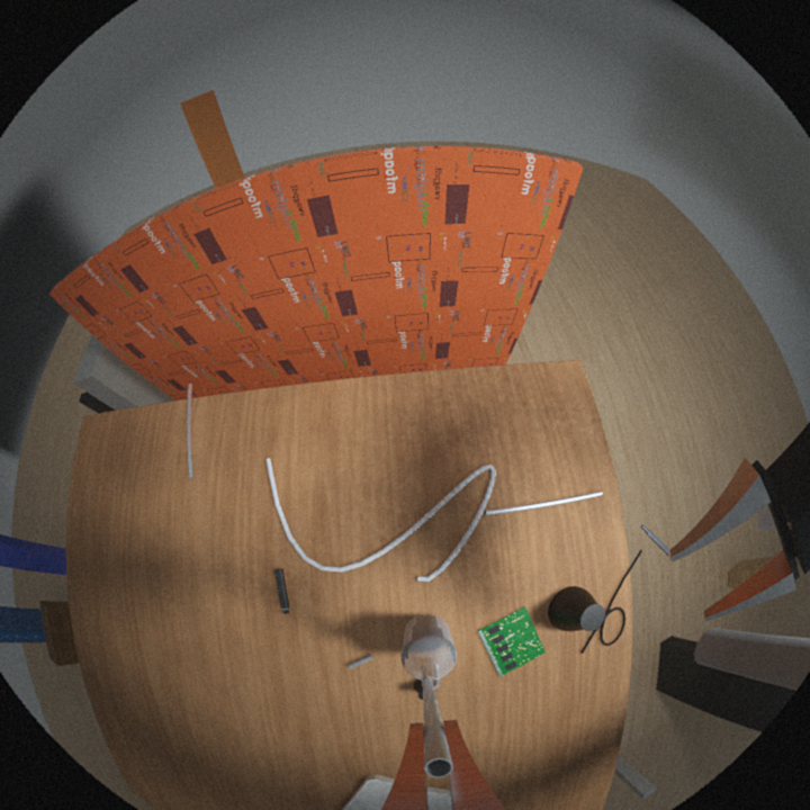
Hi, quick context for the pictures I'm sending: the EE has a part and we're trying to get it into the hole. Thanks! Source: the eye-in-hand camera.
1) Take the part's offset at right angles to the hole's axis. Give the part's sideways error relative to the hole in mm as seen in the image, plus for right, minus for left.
-2 mm

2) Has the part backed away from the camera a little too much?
No

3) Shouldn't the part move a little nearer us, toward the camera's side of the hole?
No

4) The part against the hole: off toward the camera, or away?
toward the camera

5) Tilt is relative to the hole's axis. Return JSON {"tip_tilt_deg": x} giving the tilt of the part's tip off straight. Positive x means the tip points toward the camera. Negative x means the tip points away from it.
{"tip_tilt_deg": -18}

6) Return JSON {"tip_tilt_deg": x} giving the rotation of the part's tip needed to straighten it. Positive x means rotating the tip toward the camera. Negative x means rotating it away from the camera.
{"tip_tilt_deg": 18}

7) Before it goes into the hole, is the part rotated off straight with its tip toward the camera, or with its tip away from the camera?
It's rotated with its tip away from the camera.
